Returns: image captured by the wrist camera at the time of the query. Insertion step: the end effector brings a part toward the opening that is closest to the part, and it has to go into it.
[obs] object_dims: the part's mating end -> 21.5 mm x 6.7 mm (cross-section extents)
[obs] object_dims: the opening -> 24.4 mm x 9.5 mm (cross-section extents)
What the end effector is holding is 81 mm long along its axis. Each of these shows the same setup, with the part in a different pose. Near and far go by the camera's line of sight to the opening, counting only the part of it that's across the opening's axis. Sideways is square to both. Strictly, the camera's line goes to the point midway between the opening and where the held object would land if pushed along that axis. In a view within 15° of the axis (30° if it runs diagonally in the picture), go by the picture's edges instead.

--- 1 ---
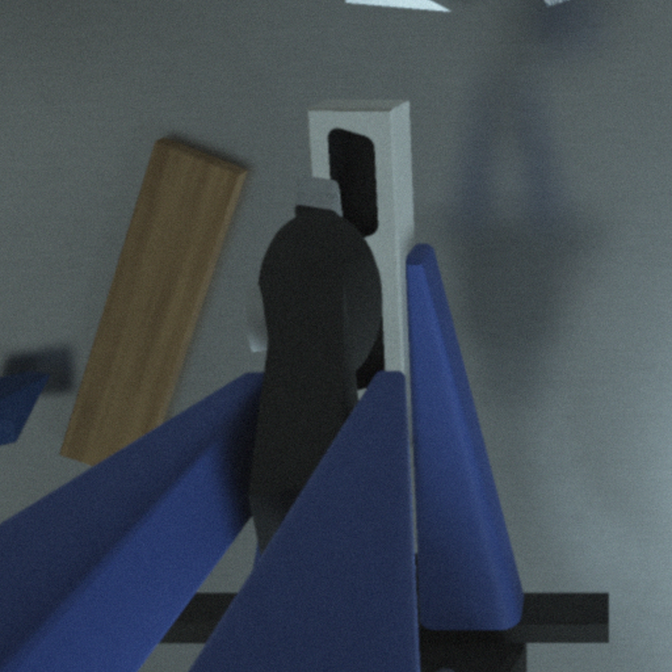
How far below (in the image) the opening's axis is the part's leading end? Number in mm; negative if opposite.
2.3

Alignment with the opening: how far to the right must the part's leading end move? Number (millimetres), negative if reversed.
-0.8

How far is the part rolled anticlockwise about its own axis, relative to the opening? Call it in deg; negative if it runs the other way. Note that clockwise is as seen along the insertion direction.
1

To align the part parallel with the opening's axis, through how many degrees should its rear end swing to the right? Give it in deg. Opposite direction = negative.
-14
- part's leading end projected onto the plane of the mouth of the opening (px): (358, 197)

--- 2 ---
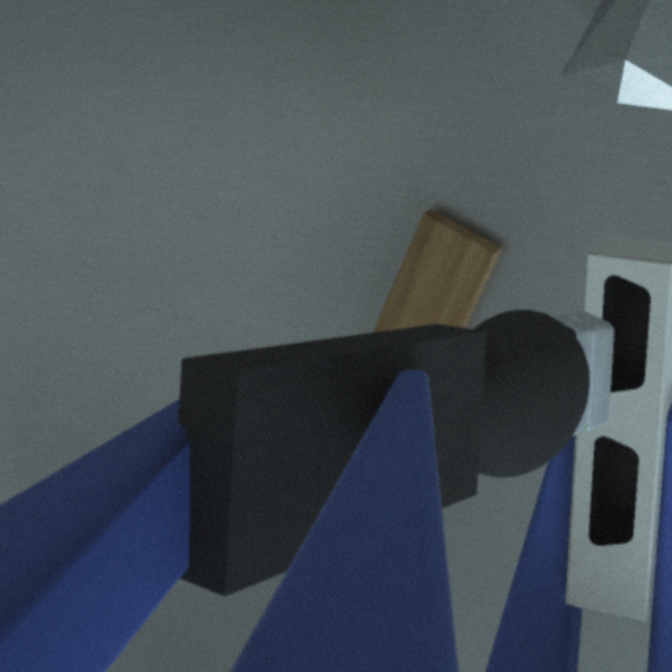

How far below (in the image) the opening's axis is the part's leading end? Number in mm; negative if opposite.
2.3

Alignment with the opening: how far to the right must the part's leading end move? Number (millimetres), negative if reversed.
2.0

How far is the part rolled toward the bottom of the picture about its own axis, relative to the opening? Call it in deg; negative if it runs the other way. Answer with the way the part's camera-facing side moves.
-4

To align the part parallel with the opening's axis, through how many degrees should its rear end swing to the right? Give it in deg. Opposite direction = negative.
16
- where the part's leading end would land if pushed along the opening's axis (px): (614, 346)

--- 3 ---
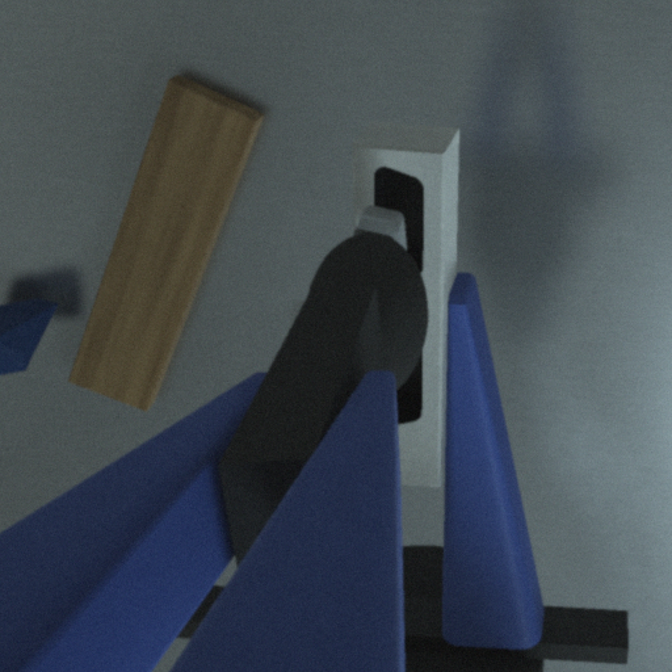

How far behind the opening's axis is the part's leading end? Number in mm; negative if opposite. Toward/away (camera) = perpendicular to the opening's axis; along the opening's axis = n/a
2.5

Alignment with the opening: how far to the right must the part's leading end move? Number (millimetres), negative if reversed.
-1.4

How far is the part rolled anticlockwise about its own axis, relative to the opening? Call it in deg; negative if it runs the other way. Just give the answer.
5

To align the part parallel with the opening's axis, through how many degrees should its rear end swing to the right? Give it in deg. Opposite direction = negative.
-4
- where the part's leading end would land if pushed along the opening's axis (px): (399, 240)

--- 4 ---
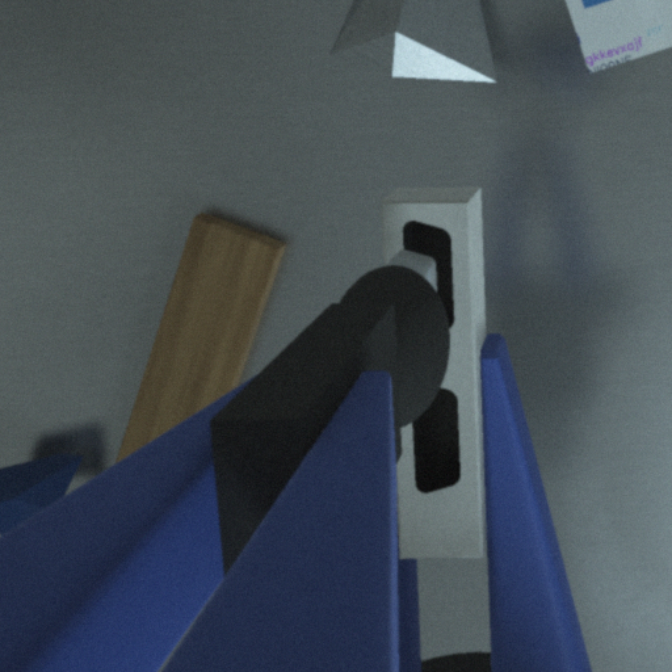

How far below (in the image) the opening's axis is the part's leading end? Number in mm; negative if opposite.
2.1

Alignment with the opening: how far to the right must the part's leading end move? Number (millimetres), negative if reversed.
-0.1

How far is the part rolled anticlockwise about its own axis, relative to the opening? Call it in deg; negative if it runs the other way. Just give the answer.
0

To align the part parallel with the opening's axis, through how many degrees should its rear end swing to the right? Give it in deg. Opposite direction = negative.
0
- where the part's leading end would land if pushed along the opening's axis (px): (429, 290)

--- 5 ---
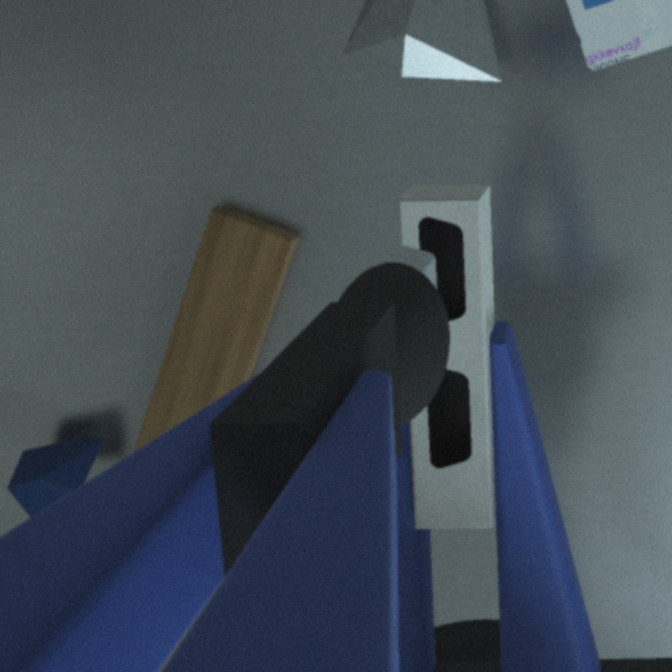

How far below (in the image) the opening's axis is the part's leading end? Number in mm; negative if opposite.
-1.2

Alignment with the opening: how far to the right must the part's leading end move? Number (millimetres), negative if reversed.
0.0

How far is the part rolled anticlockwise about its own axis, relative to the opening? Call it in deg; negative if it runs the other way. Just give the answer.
0

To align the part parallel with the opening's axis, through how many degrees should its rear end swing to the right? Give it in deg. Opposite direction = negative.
0
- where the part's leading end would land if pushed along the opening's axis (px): (442, 266)

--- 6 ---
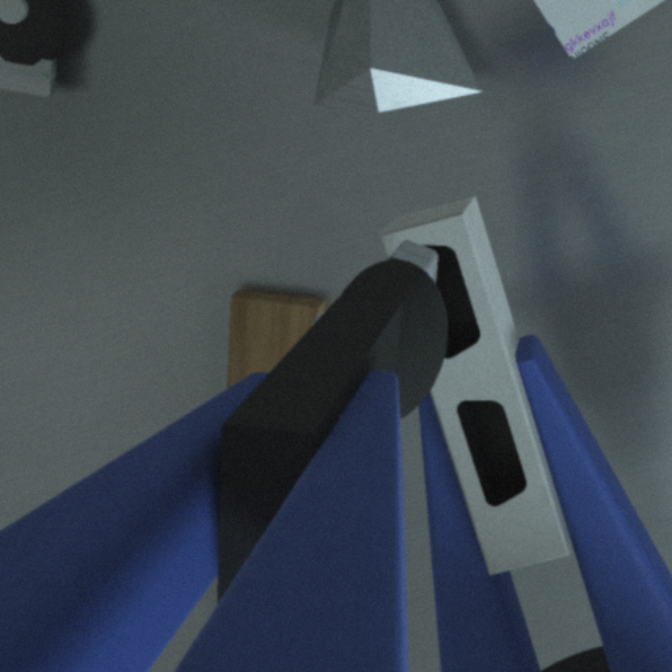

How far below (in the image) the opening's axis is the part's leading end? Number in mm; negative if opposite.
-3.4

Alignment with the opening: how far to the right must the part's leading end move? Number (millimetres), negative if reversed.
3.8

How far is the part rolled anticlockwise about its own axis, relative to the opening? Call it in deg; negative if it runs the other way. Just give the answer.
-22

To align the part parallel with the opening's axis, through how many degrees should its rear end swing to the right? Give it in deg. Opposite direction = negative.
0
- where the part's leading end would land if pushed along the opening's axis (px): (425, 283)

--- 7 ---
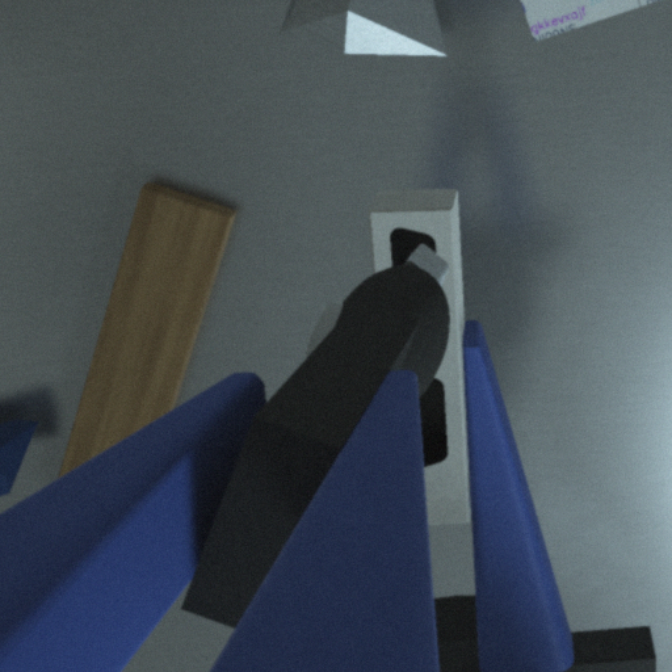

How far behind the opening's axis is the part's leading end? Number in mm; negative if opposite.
-5.6

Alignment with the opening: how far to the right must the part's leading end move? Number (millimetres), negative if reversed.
-1.3

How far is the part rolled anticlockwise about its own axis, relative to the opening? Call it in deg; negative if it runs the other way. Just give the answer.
-24

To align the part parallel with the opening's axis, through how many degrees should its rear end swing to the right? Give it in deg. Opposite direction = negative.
6
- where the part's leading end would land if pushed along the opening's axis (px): (428, 259)

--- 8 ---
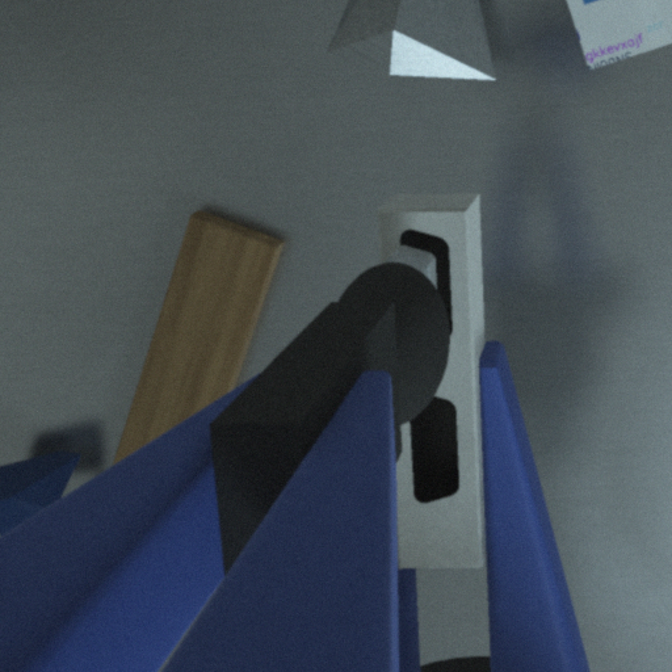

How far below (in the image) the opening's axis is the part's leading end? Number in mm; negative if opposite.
0.0

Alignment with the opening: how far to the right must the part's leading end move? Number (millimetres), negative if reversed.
0.0

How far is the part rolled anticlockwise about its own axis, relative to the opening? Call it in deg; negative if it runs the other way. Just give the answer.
0

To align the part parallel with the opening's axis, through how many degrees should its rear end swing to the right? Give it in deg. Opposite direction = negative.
0
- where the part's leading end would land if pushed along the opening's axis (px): (426, 289)
